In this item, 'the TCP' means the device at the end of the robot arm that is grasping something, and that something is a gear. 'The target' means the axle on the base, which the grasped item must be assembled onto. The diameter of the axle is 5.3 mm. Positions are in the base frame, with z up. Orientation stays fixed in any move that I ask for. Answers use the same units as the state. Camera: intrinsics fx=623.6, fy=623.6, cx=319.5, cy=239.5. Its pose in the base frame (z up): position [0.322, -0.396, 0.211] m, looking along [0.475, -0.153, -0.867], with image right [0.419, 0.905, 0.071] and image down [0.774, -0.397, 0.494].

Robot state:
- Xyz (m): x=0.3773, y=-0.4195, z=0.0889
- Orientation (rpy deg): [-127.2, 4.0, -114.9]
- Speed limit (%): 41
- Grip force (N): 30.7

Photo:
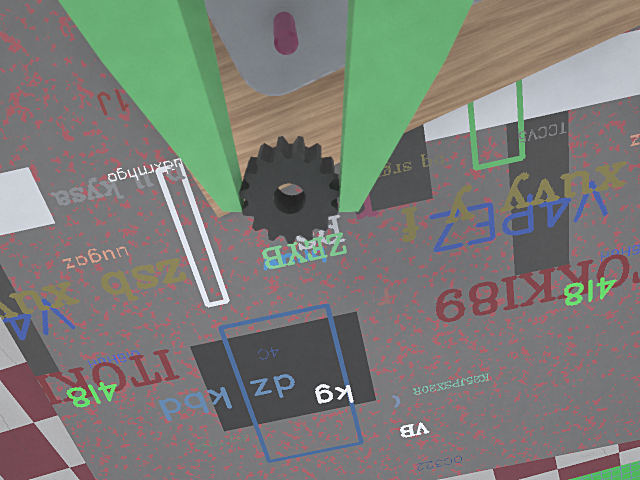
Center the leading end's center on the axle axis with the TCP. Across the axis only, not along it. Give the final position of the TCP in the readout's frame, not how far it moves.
x=0.3527, y=-0.4083, z=0.0889
